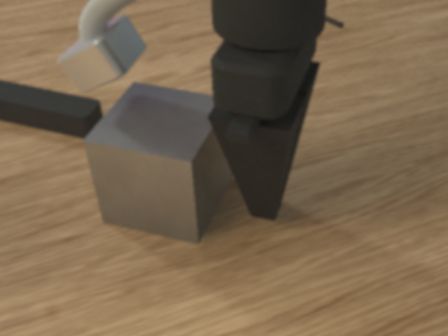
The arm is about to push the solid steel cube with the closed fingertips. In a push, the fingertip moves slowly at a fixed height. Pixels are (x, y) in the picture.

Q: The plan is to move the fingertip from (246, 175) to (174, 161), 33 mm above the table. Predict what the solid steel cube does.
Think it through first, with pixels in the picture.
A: In the picture, it goes mostly left.
The center of mass is at (165, 161).
The push's line passes through the center of mass.
Pushing left, through the center of mass, slides it with almost no turn.
Answer: It slides along with almost no turn.
